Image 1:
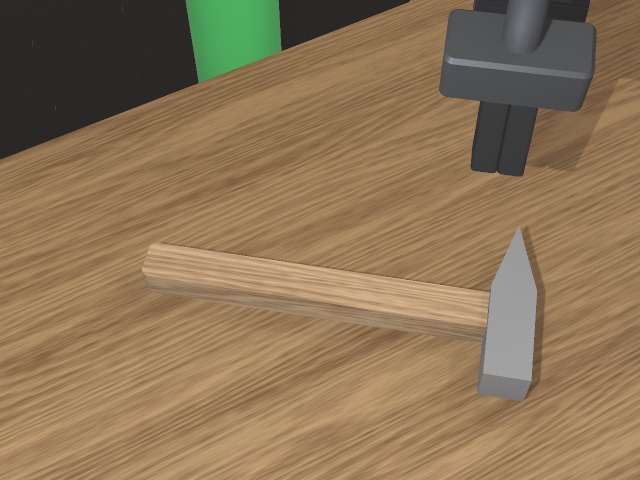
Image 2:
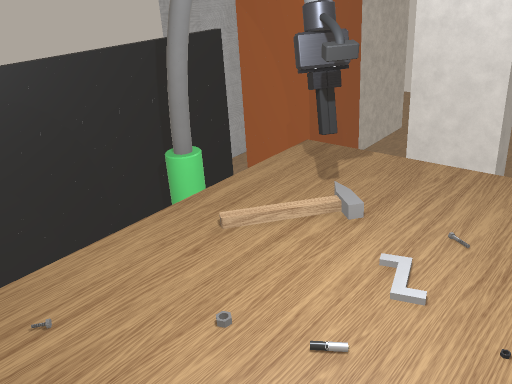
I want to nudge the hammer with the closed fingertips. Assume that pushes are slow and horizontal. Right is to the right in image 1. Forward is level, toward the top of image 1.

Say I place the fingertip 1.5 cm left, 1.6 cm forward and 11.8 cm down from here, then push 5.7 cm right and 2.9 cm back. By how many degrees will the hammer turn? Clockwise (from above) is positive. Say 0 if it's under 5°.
39
